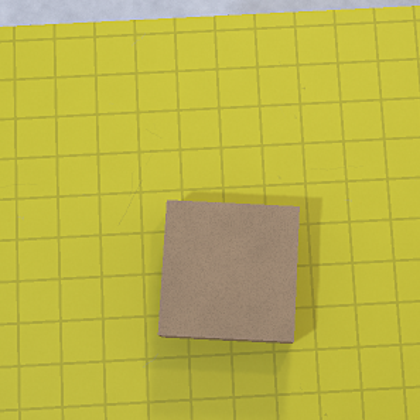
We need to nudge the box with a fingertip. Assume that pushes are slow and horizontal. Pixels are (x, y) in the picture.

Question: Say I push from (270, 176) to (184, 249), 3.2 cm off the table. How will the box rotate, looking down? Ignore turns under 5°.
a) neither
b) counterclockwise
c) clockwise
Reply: b
